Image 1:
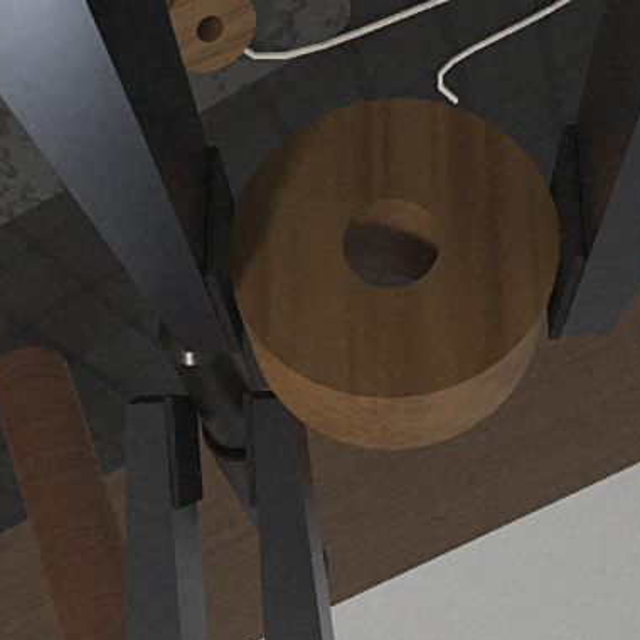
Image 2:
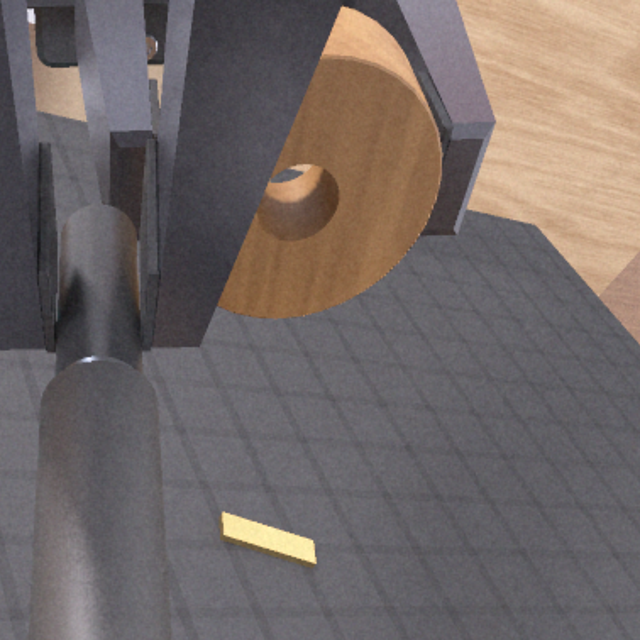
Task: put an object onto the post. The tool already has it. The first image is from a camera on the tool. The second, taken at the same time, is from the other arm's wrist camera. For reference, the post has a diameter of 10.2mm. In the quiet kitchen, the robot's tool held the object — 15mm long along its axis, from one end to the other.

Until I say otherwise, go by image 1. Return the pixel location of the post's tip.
(191, 322)
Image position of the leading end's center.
(393, 313)
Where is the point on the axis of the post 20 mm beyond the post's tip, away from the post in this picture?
(149, 231)
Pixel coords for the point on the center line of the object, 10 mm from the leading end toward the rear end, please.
(392, 269)
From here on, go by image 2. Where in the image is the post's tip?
(98, 232)
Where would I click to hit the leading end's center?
(297, 204)
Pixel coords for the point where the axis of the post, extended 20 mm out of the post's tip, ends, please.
(98, 155)
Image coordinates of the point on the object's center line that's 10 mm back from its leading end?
(288, 165)
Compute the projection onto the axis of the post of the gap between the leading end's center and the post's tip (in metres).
0.003
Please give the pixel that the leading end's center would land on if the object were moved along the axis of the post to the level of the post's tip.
(300, 215)
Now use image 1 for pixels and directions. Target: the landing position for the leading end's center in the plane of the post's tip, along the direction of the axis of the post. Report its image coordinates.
(393, 324)
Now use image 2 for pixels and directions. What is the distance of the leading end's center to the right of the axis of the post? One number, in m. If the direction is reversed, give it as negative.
0.027
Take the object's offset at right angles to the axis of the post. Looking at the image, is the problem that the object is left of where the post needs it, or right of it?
It's right of it.
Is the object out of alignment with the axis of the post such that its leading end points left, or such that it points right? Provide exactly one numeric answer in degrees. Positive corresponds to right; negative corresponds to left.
0.0
